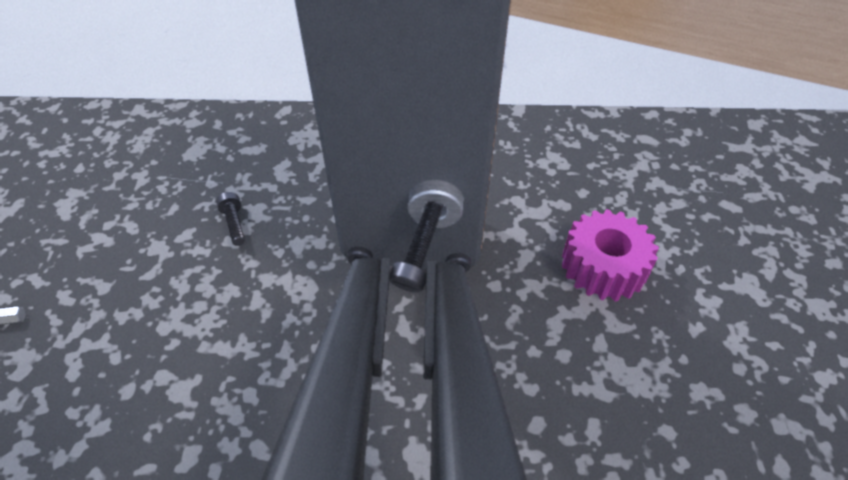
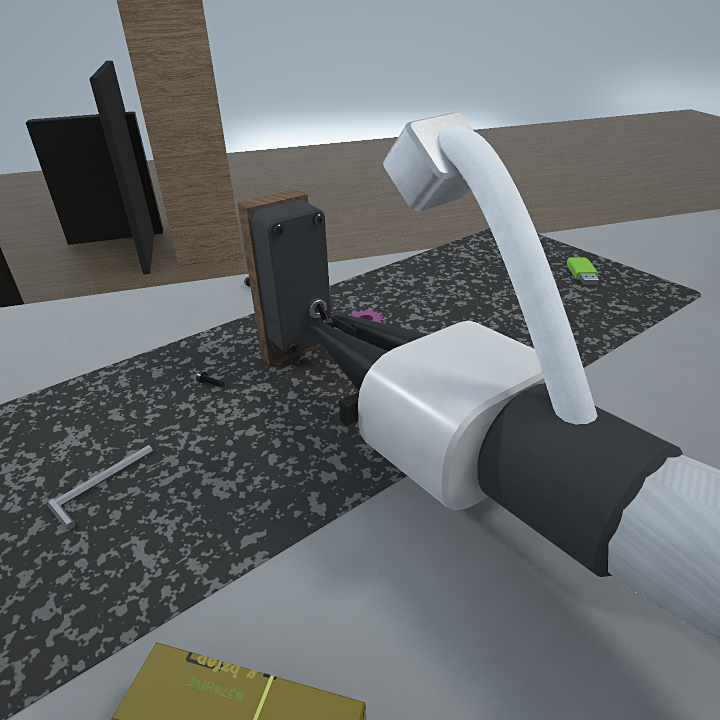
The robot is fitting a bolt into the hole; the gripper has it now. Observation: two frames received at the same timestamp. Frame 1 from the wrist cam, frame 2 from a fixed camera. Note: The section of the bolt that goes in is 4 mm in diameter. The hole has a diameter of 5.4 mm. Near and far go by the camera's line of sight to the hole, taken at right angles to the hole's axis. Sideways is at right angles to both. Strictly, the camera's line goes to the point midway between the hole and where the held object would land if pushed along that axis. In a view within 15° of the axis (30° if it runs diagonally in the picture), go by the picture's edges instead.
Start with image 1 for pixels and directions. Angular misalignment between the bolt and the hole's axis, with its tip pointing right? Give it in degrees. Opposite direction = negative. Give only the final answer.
13.5
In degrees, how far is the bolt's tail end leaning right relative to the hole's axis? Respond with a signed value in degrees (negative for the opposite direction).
-13.5
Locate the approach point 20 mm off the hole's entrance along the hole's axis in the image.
(427,284)
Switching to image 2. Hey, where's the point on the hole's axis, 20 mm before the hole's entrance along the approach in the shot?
(335,323)
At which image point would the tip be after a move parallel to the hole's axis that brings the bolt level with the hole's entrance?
(318,304)
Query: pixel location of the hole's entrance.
(318,309)
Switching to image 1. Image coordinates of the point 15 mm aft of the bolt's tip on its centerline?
(412,266)
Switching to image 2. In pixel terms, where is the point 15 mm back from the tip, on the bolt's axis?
(326,321)
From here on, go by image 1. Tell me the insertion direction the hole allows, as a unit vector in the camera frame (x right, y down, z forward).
[0.08, -0.77, 0.63]
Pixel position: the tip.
(435,205)
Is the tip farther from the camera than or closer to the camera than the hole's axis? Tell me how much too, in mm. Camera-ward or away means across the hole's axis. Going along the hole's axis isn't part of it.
Closer, 3.9 mm
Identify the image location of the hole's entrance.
(434,211)
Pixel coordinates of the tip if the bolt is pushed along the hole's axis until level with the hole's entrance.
(435,199)
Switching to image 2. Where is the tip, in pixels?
(319,305)
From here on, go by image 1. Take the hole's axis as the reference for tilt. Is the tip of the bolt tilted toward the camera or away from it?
toward
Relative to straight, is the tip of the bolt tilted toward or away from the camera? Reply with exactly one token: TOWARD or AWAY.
TOWARD
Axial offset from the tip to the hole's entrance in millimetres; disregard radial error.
1.7 mm
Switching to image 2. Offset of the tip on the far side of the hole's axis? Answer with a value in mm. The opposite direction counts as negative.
-2.9
